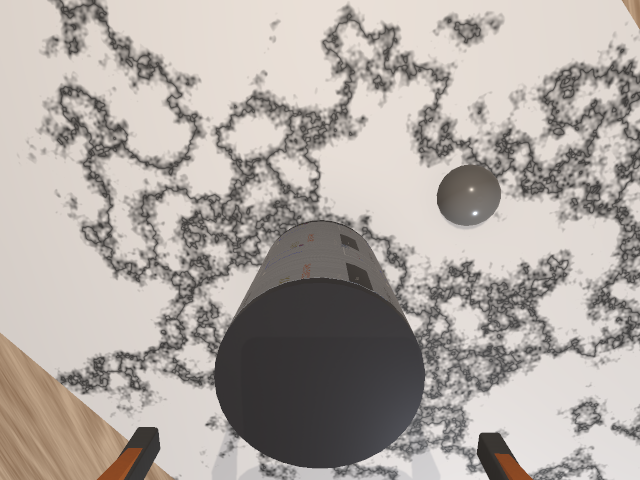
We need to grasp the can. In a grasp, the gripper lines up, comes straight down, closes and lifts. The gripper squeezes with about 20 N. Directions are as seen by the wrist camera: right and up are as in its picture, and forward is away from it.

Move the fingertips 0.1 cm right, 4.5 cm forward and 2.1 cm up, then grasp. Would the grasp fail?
No

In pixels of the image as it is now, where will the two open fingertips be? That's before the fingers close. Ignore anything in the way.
[206, 332] and [434, 335]

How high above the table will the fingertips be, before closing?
7.9 cm
